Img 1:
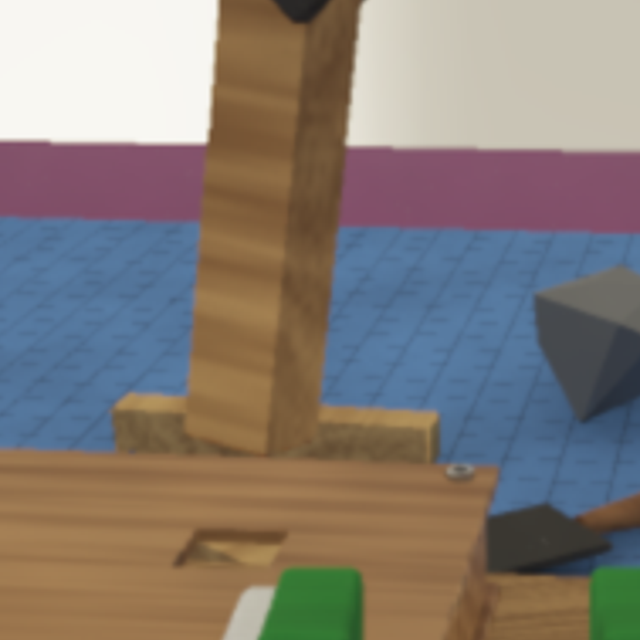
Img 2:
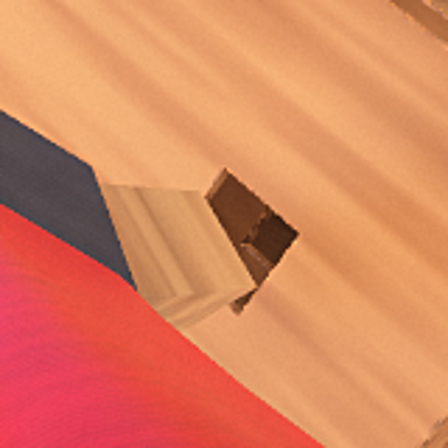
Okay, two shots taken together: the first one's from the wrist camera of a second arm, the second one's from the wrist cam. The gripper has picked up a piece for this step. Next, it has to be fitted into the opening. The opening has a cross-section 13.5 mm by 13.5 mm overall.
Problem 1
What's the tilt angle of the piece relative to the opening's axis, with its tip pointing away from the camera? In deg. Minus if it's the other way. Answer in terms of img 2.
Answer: +11
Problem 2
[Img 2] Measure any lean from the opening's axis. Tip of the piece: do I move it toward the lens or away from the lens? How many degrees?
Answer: Toward the lens, 11°
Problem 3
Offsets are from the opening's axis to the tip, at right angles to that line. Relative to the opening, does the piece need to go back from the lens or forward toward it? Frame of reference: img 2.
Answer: Back from the lens, 3.0 mm.
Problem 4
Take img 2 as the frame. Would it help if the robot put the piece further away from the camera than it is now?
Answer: Yes
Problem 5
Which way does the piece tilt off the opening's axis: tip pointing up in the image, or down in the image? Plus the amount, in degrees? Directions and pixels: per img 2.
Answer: 0°
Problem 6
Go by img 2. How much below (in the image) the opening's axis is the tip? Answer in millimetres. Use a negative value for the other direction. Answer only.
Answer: +2.9
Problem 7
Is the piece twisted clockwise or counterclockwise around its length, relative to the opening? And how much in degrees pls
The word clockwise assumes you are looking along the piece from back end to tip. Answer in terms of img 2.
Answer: 19° clockwise
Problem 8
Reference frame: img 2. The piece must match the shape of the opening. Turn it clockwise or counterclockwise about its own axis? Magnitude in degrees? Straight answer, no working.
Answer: 19° counterclockwise
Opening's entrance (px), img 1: (230, 548)
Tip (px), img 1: (250, 439)
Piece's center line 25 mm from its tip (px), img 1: (267, 257)
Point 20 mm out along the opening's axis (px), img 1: (219, 415)
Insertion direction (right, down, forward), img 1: [0.01, 0.88, 0.48]
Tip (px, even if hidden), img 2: (185, 266)
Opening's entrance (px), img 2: (230, 241)
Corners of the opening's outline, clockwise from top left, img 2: (223, 167), (298, 233), (237, 314), (167, 247)
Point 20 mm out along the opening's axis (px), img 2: (146, 244)
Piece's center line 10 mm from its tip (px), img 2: (153, 268)
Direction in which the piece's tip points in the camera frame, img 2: [0.52, 0.01, 0.85]
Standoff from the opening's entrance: 16.6 mm
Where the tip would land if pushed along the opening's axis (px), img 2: (253, 262)
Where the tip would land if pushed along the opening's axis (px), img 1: (259, 549)
